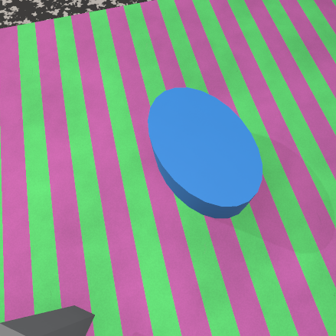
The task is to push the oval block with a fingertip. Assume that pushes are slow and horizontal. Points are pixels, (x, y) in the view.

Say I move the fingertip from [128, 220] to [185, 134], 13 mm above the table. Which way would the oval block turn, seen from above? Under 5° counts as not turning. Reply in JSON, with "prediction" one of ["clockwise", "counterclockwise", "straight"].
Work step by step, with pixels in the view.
In the view, it goes mostly up.
The center of mass is at [201, 152].
The push's line passes left of the center of mass.
Pushing up, left of the center of mass, turns it clockwise.
Answer: {"prediction": "clockwise"}
